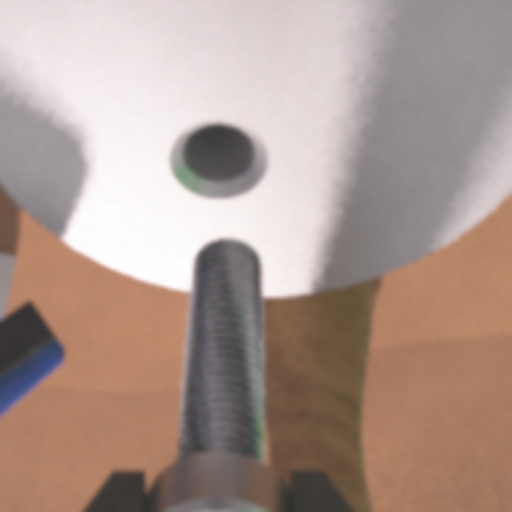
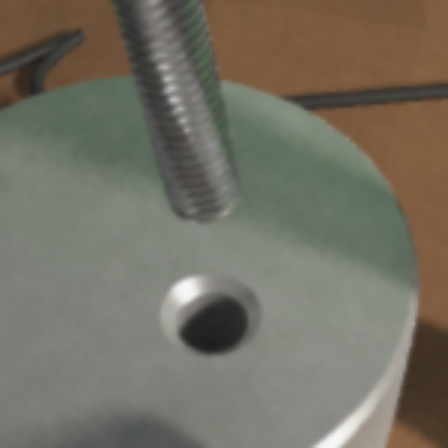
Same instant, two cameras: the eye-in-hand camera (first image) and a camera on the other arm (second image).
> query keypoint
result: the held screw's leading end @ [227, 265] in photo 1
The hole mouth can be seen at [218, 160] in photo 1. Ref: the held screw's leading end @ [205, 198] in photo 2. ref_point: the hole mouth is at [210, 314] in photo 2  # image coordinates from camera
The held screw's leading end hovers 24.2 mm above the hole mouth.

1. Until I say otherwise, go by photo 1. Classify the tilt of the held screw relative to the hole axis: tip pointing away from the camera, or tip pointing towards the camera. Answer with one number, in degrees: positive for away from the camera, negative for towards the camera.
7.1
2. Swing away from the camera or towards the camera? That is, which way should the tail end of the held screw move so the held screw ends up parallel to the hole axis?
away
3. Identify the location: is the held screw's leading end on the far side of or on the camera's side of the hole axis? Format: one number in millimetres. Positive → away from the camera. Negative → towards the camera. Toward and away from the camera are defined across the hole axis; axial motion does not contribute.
-0.1
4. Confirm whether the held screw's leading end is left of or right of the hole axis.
right
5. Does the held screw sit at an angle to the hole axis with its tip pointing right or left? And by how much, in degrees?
right, 1.4°
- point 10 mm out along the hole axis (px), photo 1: [218, 201]
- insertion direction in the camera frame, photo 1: [0.00, -0.59, 0.81]
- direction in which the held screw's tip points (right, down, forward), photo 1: [0.03, -0.49, 0.87]
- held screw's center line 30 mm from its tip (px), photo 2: [160, 11]
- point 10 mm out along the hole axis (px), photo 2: [207, 272]
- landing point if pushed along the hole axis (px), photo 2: [213, 308]
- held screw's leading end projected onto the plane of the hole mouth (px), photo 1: [226, 160]
